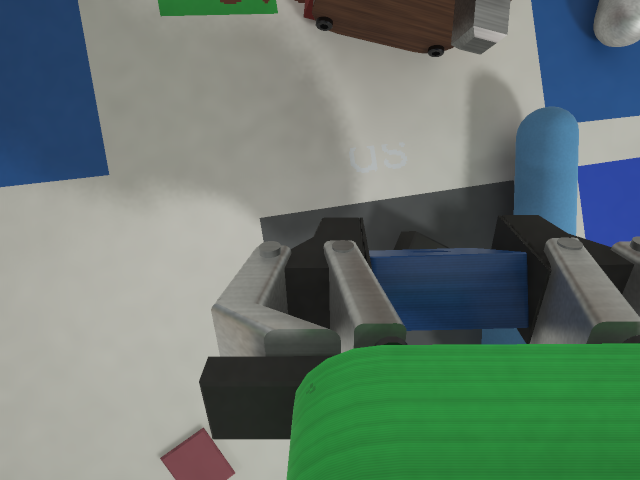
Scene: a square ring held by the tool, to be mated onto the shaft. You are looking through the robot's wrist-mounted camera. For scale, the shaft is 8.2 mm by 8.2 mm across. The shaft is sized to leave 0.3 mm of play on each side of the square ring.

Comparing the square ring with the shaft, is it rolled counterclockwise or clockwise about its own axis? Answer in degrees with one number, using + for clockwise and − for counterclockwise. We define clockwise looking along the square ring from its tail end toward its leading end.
-15
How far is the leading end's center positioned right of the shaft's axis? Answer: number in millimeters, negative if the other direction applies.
-6.6
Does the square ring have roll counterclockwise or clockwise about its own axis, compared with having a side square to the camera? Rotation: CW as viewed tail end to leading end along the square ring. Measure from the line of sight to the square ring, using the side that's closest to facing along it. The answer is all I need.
clockwise
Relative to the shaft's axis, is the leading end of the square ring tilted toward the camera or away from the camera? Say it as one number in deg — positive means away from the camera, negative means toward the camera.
-4
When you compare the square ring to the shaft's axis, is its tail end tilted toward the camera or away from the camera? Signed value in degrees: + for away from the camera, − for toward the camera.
4
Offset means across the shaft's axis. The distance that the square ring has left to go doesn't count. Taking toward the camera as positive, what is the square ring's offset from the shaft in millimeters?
-15.3 mm
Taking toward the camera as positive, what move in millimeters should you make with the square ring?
15.3 mm
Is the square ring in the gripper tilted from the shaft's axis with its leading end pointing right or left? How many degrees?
6 deg left
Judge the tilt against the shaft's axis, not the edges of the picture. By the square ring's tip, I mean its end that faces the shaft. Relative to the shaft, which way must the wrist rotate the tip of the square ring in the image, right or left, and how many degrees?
Right, 6 degrees
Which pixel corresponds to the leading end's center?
(429, 251)
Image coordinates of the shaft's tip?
(477, 46)
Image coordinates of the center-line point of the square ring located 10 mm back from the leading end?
(430, 290)
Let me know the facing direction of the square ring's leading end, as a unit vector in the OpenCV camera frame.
[-0.03, -1.00, -0.01]
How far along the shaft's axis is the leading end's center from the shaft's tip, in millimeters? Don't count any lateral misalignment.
45.0 mm
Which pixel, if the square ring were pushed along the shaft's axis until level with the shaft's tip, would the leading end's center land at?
(445, 78)
